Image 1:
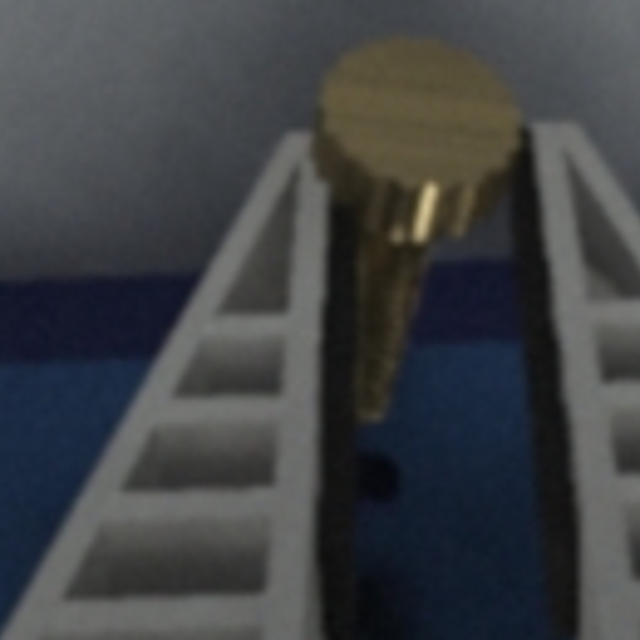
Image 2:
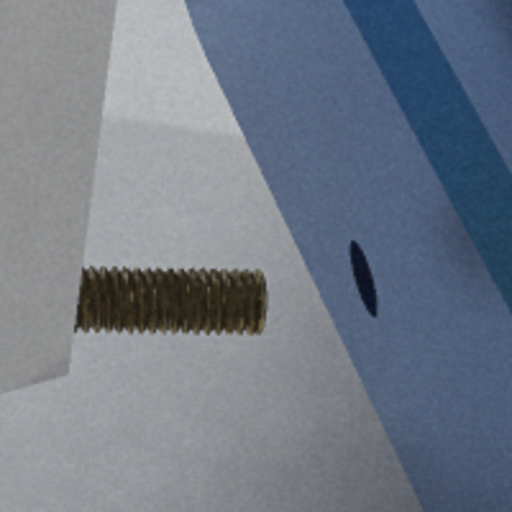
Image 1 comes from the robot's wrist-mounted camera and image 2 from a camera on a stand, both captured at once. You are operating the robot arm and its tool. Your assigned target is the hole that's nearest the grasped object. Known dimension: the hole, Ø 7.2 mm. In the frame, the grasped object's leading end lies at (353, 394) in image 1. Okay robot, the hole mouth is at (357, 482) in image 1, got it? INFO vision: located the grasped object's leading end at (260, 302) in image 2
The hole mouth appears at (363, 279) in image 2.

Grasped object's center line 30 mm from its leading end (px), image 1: (416, 131)
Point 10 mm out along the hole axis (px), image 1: (351, 384)
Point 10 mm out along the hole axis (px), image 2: (256, 309)
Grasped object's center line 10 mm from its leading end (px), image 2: (146, 300)
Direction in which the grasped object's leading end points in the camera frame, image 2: [0.96, 0.00, 0.29]
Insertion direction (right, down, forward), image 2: [0.93, -0.28, 0.23]
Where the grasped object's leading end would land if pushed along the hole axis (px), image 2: (363, 273)
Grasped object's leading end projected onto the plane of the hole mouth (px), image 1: (359, 488)

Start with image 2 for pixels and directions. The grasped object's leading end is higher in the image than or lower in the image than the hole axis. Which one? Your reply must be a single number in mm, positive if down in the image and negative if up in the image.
-1

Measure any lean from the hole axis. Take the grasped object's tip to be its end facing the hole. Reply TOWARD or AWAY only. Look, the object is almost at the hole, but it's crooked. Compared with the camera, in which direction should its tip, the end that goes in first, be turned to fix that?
TOWARD

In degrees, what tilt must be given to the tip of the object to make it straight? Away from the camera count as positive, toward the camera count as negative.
-3°

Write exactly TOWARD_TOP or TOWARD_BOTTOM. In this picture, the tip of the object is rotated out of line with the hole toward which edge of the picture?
TOWARD_BOTTOM

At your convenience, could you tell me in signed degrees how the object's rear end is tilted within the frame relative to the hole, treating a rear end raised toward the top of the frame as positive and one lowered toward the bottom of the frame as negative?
+17°

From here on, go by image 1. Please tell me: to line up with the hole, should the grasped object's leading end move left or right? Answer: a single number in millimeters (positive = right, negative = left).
0

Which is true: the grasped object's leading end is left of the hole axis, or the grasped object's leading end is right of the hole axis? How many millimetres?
0 mm

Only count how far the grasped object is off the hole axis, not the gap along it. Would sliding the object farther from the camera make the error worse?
No

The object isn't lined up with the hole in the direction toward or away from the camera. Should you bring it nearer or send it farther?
Farther
